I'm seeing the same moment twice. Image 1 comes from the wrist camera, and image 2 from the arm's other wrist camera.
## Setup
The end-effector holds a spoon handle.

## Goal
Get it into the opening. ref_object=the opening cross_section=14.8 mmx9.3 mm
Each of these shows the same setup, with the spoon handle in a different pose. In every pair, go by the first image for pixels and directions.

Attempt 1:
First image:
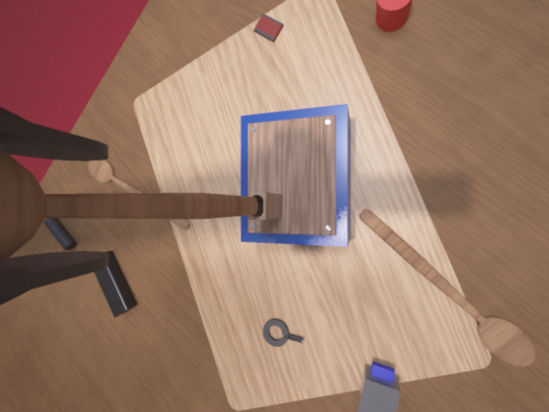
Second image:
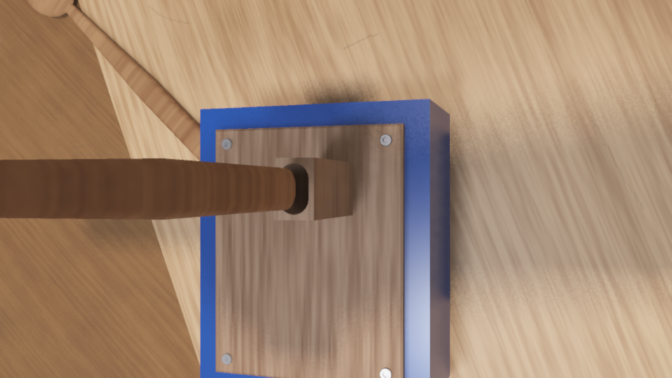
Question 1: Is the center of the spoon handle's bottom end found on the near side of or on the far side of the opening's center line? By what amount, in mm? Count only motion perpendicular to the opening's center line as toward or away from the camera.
0 mm
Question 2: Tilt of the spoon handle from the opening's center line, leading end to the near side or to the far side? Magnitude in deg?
0°
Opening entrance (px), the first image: (256, 206)

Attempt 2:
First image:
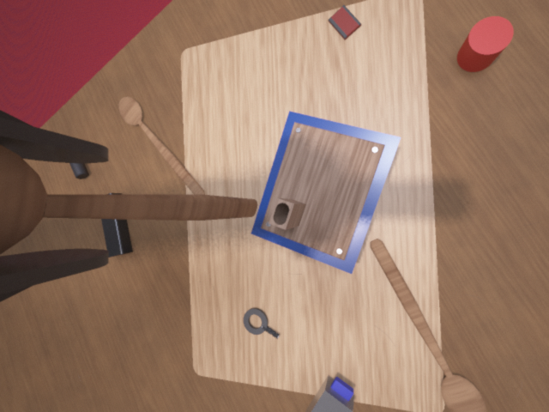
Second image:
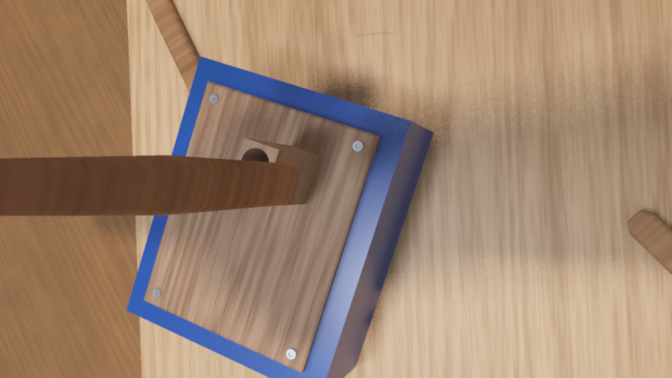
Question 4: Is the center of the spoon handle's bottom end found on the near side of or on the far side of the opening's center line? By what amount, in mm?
Far side, 15 mm
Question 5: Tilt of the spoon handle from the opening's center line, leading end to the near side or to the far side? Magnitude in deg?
0°
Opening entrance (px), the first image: (281, 213)

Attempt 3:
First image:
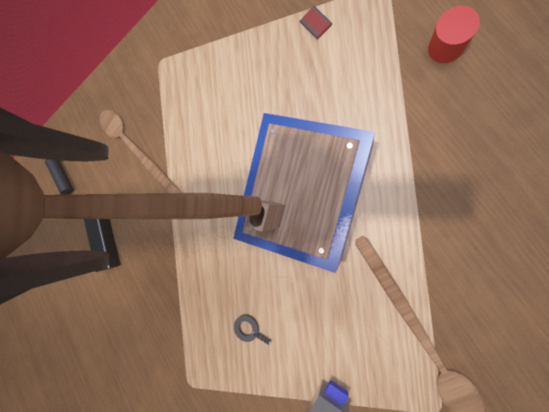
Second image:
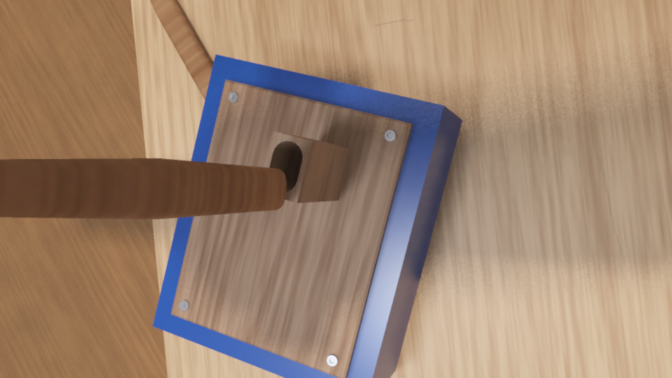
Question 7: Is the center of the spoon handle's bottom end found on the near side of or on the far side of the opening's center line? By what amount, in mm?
Near side, 2 mm
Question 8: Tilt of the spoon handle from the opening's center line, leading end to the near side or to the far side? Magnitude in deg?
Near side, 1°
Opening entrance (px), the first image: (257, 215)

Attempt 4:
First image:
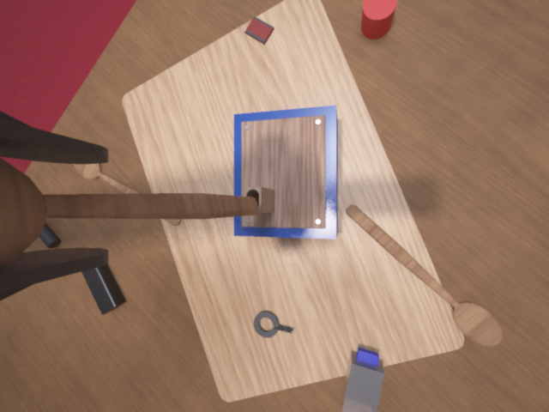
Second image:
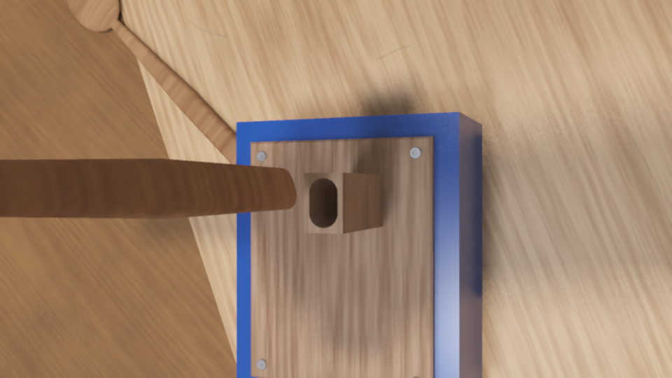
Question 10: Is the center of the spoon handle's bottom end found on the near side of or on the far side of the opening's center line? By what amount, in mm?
Near side, 6 mm
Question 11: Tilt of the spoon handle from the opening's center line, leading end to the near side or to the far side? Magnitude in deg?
Near side, 4°
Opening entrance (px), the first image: (252, 199)
